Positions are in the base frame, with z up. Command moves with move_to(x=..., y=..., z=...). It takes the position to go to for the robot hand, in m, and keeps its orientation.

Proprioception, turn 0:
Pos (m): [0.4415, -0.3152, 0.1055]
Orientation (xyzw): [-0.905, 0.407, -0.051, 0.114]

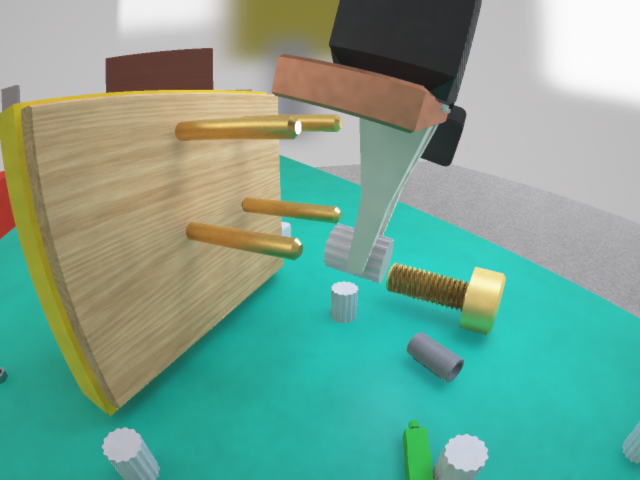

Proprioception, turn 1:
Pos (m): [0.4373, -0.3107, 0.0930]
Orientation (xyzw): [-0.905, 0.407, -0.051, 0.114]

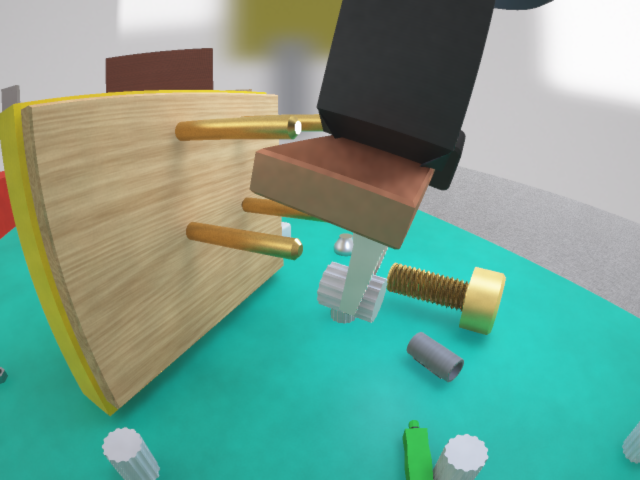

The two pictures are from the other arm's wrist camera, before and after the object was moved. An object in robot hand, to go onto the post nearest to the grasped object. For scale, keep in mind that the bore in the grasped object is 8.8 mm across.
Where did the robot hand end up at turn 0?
[0.4415, -0.3152, 0.1055]
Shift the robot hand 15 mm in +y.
move_to(x=0.4373, y=-0.2957, z=0.0930)
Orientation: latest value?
[-0.905, 0.407, -0.051, 0.114]
